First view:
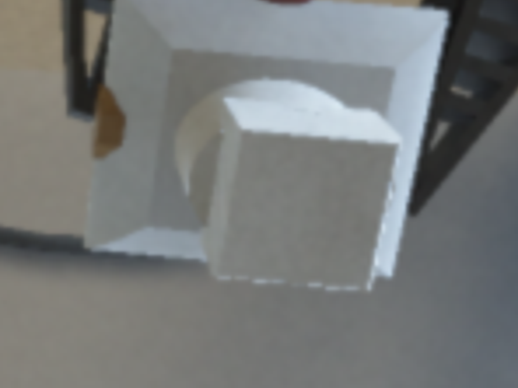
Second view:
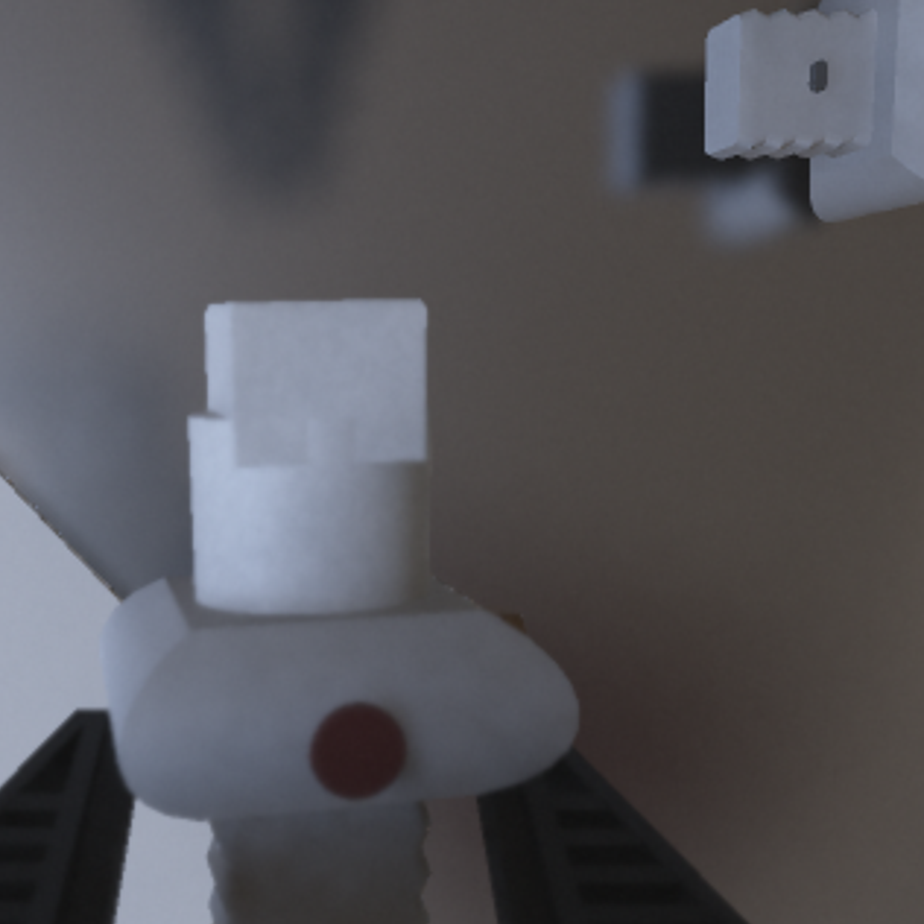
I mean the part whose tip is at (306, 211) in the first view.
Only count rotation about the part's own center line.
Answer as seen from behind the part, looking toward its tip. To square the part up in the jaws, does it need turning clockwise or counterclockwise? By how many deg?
Counterclockwise, 12 degrees

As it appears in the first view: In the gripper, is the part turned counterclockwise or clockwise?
Counterclockwise

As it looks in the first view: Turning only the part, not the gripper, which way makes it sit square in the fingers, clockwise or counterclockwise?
Clockwise

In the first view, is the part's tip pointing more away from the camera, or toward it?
Toward

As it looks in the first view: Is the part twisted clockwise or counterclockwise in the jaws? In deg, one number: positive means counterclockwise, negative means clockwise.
12
